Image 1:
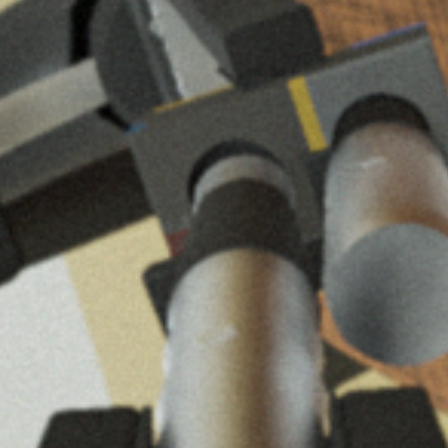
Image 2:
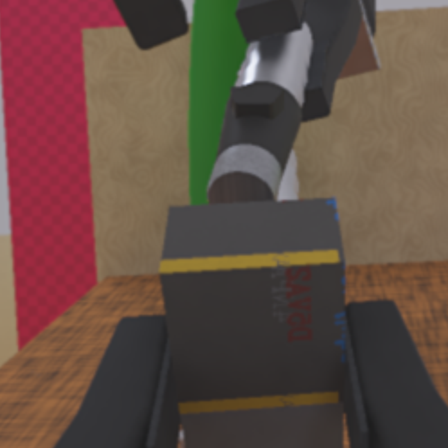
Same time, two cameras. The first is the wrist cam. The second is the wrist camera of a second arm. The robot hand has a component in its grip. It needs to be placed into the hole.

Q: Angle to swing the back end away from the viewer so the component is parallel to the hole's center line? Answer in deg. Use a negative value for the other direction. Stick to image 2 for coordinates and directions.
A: -1
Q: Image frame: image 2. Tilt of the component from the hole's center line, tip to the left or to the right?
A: Left
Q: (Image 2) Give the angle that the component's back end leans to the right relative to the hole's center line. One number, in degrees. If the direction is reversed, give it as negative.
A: 8
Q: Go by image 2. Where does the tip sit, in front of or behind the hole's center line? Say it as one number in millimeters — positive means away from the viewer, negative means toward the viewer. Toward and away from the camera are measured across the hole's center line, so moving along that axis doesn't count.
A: 5
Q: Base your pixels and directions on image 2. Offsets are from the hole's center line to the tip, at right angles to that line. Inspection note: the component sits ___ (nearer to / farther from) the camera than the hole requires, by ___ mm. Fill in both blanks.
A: Farther from, 5 mm
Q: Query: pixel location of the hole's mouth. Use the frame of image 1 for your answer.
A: x=237, y=188
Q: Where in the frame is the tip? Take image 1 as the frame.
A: x=244, y=200
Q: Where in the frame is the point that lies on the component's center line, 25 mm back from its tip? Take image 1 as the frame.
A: x=244, y=281
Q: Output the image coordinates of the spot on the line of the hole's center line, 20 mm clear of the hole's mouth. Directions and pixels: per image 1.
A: x=227, y=226
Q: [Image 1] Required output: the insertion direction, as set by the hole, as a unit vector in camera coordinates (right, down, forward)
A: [-0.04, -0.12, 0.99]
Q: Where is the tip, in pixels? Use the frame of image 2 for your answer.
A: x=241, y=199
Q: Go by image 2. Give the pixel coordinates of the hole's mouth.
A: x=261, y=265
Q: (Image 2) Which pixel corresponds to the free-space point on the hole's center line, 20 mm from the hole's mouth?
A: x=260, y=193
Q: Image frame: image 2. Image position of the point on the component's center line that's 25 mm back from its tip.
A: x=258, y=134
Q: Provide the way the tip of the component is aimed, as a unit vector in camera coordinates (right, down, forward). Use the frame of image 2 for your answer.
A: [-0.07, 0.46, -0.89]
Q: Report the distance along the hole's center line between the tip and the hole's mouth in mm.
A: 24 mm
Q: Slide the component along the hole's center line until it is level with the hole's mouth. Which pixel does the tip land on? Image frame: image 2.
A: x=239, y=286
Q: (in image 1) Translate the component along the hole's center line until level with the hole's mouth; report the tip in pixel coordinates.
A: x=255, y=157
